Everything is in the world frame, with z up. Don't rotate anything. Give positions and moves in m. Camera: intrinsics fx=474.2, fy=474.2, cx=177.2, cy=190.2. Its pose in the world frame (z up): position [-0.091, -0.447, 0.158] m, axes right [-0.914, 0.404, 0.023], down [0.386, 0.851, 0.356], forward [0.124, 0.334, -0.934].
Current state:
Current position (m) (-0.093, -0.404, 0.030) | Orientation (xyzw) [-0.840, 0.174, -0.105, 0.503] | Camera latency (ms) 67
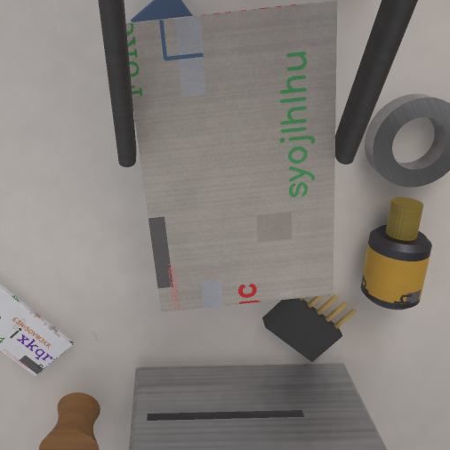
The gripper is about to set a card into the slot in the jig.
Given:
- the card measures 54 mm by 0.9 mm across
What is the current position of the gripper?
(-0.093, -0.404, 0.030)

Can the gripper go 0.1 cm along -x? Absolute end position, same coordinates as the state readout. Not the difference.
(-0.094, -0.404, 0.030)

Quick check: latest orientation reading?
[-0.840, 0.174, -0.105, 0.503]

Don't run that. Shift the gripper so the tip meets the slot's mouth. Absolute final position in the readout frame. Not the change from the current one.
(-0.069, -0.360, 0.026)
